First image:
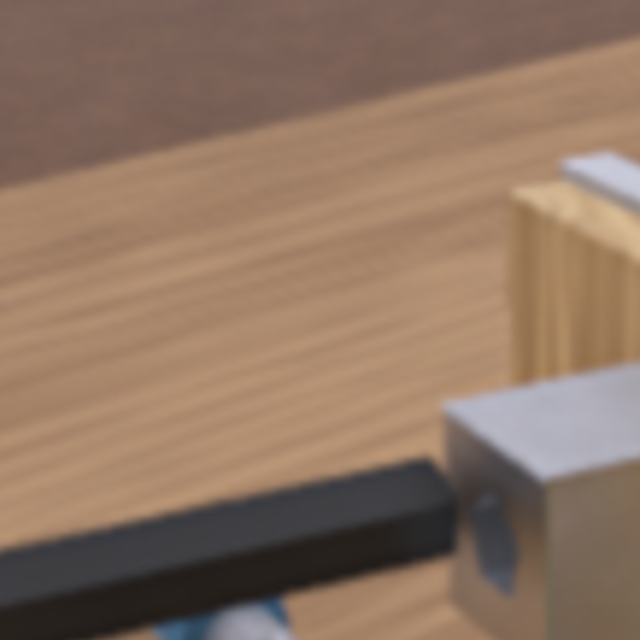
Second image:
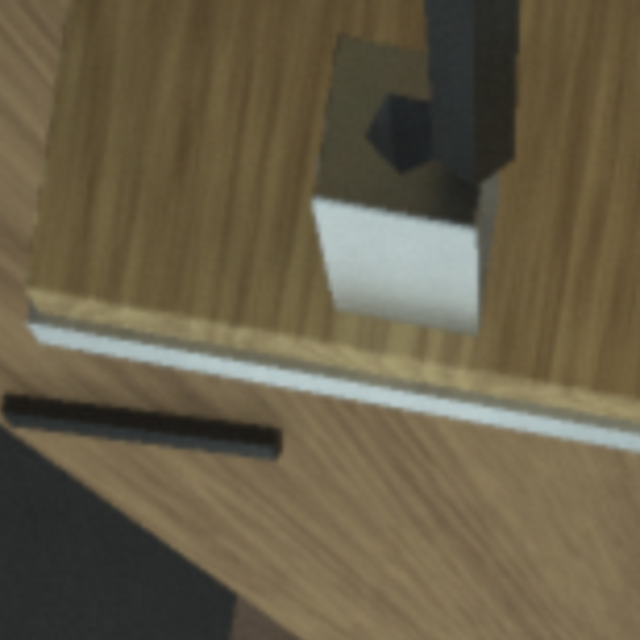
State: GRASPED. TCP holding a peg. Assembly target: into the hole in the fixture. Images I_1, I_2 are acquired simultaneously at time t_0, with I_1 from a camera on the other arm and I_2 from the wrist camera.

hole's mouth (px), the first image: (494, 545)
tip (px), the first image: (443, 506)
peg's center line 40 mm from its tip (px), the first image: (54, 595)
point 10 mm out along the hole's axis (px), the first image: (400, 568)
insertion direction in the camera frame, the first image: [0.88, -0.23, 0.41]
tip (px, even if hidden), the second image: (473, 149)
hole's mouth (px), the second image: (407, 132)
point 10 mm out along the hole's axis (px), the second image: (403, 86)
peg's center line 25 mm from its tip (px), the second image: (472, 26)
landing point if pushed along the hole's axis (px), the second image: (473, 153)
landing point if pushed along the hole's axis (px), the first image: (452, 504)

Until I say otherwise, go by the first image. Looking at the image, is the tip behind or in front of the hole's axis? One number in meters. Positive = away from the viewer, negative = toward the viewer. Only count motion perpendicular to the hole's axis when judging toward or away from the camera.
0.007

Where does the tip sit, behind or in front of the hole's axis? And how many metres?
behind, 0.007 m

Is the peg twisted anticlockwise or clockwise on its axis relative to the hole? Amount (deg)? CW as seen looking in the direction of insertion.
anticlockwise, 10°

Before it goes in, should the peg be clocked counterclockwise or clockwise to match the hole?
clockwise

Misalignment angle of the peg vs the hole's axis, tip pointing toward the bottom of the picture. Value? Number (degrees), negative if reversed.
0

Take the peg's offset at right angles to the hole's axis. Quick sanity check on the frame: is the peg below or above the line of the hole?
Above

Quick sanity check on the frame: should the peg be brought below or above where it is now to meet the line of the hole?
Below

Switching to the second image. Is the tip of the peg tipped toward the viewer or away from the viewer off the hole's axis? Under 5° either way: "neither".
neither
